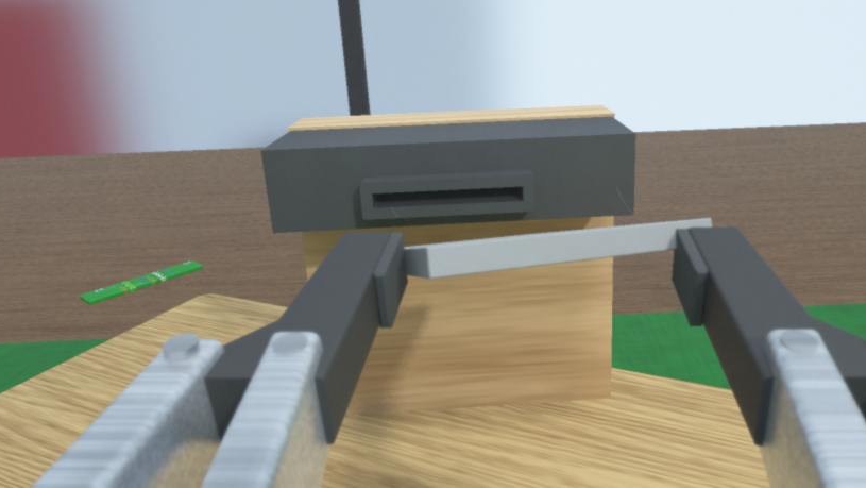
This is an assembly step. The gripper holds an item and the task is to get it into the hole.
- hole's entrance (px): (448, 197)
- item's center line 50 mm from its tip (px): (496, 248)
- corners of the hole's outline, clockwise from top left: (371, 193), (523, 186), (523, 201), (373, 208)
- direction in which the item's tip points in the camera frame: [-0.32, 0.07, 0.95]
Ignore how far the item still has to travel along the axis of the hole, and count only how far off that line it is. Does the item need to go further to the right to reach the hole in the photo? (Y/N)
N
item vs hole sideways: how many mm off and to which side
2.1 mm, right
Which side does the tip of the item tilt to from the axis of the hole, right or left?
left
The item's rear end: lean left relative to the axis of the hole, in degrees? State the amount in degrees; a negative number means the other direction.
-13.3
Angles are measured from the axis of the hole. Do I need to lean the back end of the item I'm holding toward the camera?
No.
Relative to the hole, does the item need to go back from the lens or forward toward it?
Forward toward the lens, 7.4 mm.
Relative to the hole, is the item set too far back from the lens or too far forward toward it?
Too far back from the lens, 7.4 mm.
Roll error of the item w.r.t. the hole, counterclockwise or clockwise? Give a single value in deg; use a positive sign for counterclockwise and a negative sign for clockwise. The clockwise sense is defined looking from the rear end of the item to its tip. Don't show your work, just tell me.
0.0
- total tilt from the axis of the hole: 25.9 deg
